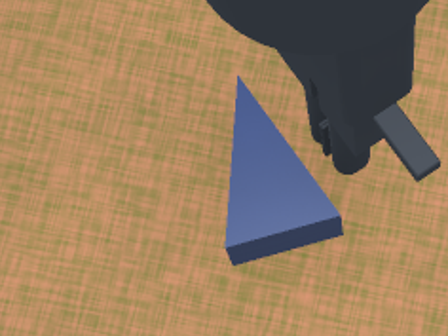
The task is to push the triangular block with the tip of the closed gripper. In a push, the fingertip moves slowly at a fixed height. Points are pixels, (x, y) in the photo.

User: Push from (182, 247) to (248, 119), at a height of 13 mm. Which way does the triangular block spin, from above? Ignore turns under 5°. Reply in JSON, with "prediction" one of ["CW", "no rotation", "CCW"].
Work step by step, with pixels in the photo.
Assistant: In the photo, it goes mostly up.
The center of mass is at (270, 189).
The push's line passes left of the center of mass.
Pushing up, left of the center of mass, turns it clockwise.
Answer: {"prediction": "CW"}
